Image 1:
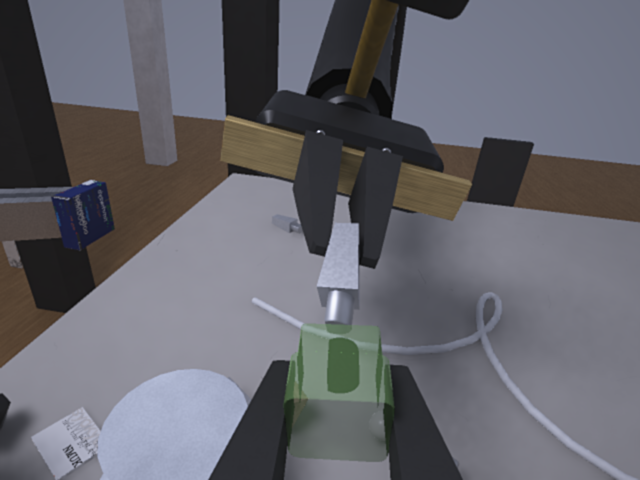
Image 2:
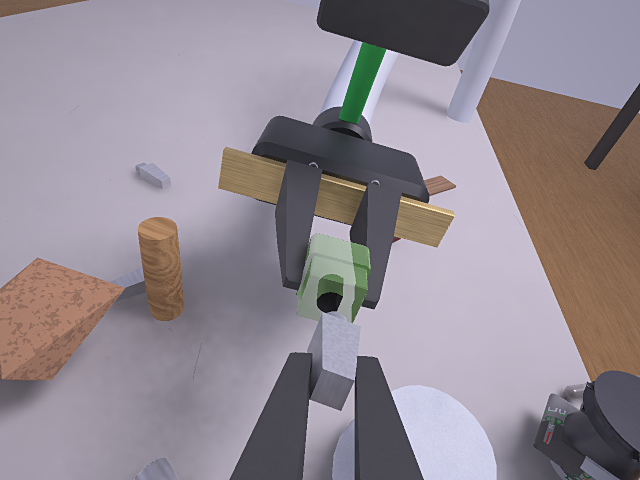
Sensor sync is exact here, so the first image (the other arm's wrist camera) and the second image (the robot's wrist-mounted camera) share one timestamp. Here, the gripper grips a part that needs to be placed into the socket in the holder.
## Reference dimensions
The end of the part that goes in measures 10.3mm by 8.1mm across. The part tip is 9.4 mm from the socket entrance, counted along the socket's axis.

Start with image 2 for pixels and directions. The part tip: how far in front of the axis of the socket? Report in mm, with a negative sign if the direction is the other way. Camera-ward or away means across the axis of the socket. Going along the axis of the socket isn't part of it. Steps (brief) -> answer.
Image 2: tip at (334, 324), socket at (331, 303)
Image 1: tip at (335, 327), socket at (339, 350)
Let g be the gap along the axis, d the offset away from image 2's camera, and s the offset to the right in image 2
s ≈ 1.4 mm
In image 2 it looks 7.2 mm out along the axis: 0.69 g + 0.73 d - 0.01 s = 7.2
In image 1 it looks 6.7 mm out along the axis: 0.75 g - 0.64 d + 0.16 s = 6.7
Solving: g = 9.4 mm, d = 1.0 mm
Answer: -1.0
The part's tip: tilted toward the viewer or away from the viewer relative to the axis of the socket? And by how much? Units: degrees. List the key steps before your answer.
If it were straight, the part would be seen about 46° from end-on
It's seen about 25° from end-on
Its rear end leans 46 - 25 = 21° toward the viewer, so its tip points away from the viewer
Answer: away, 21°
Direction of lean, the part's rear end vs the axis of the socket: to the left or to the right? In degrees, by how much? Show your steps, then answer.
Tip at (334, 324)
30 mm back along its center line: (332, 372)
If it were straight, that would be at (330, 404)
The difference has a component of 0.3 px to the right
At about 3.68 px/mm, that's 0.3 / 3.68 = 0.1 mm
Its rear end leans asin(0.1 / 30) = 0° that way
Answer: 0°
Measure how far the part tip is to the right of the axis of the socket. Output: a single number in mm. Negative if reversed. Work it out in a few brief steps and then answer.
Tip at (334, 324), socket at (331, 303)
Gap along the axis ≈ 9.4 mm
Pushed straight in, it lands at (334, 305)
Its miss has a component of 3.9 px to the right
Scale that way ≈ 2.76 px/mm
Offset = 3.9 / 2.76 = 1.4 mm
Answer: 1.4
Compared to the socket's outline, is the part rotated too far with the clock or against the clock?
with
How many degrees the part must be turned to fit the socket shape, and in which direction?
4° counterclockwise
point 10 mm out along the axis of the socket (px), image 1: (340, 325)
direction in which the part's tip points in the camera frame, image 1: [-0.14, 0.80, -0.58]
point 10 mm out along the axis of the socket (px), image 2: (329, 323)
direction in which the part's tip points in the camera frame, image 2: [0.05, -0.21, 0.98]
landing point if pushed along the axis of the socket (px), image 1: (334, 352)
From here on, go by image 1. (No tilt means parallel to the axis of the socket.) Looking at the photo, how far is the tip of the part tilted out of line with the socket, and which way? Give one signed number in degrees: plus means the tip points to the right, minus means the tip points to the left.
-5°
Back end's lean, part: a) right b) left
a
